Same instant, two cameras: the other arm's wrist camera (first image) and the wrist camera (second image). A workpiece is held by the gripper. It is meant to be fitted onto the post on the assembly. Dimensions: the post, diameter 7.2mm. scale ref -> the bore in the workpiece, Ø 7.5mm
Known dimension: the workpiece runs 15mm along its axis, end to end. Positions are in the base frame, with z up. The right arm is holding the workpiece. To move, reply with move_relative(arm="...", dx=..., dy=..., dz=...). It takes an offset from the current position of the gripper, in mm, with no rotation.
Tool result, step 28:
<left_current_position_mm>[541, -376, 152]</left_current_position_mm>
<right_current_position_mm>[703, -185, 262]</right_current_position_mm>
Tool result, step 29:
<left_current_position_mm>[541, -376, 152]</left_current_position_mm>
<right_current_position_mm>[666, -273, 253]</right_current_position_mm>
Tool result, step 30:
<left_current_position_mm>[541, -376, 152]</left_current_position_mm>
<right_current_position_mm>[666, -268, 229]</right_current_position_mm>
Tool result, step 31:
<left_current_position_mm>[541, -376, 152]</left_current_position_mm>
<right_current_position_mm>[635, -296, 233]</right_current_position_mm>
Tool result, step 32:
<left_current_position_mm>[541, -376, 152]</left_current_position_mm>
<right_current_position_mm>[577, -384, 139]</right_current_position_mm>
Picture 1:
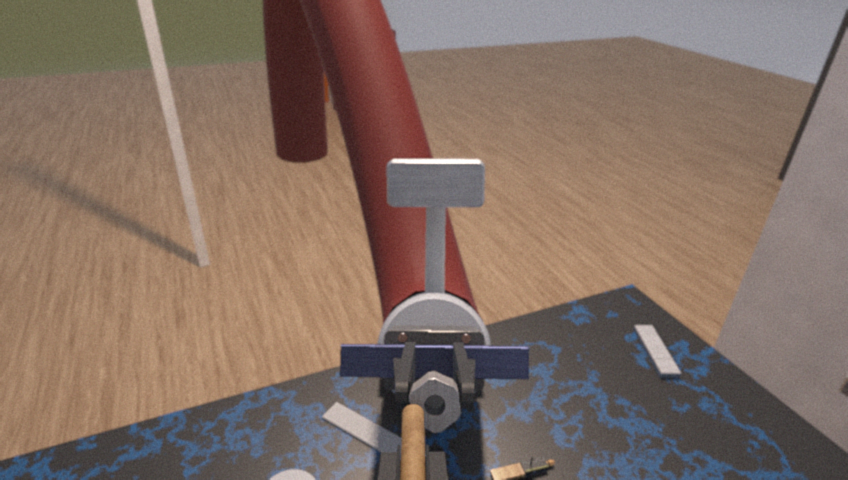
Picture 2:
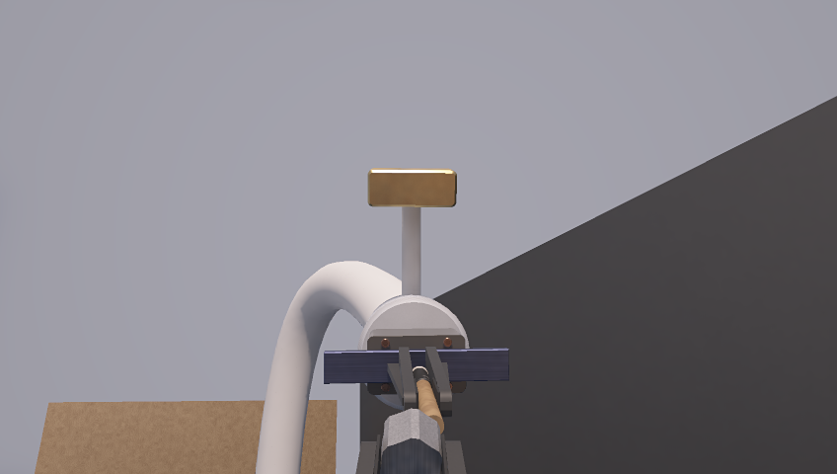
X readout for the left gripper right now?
541 mm
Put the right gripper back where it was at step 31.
move_relative(arm="right", dx=58, dy=88, dz=94)
